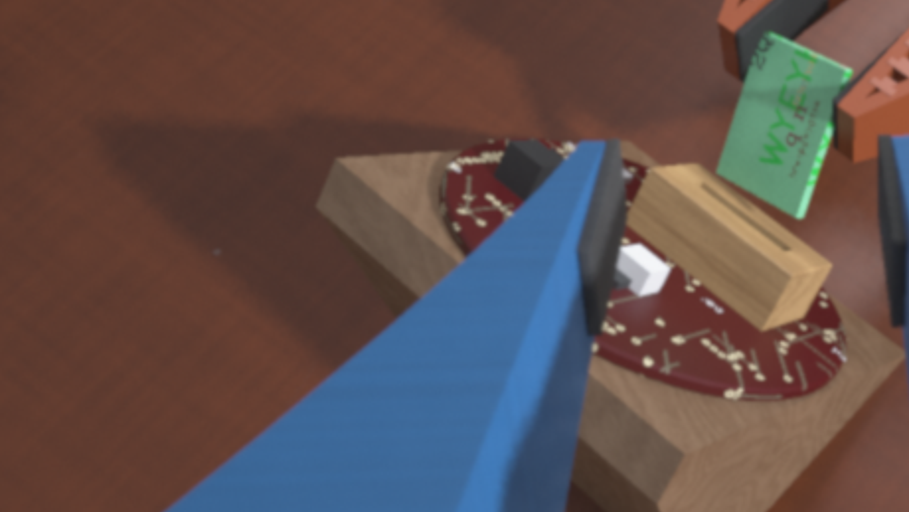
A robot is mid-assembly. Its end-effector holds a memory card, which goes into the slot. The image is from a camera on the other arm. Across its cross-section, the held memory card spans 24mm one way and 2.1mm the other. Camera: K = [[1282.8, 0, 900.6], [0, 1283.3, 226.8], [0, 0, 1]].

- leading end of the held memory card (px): (758, 195)
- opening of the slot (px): (742, 215)
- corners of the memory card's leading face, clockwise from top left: (716, 173), (722, 173), (802, 218), (796, 218)
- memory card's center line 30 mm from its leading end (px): (803, 59)
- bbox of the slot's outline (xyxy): [693, 181, 793, 251]
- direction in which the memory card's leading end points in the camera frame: [-0.33, 0.92, 0.23]
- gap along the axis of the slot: 4.5 mm
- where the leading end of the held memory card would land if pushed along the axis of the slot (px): (748, 213)

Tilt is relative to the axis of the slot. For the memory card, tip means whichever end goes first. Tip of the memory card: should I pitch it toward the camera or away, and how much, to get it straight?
Away, 6°

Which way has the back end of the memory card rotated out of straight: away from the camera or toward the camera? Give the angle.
Away from the camera, 6°

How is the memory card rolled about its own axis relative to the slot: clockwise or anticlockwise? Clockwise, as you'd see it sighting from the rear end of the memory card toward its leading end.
clockwise

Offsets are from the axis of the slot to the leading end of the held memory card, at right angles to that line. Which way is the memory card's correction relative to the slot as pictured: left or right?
Left

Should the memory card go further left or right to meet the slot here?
left

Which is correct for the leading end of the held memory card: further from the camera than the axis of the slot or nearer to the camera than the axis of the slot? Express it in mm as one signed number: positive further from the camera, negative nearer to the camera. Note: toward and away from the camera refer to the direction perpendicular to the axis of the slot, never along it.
+3.1

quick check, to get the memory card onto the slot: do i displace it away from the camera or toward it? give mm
toward the camera, 3.1 mm

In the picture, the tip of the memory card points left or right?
right

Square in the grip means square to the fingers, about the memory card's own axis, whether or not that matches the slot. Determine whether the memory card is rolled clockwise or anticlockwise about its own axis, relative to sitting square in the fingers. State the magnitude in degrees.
clockwise, 12 degrees
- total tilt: 11 degrees
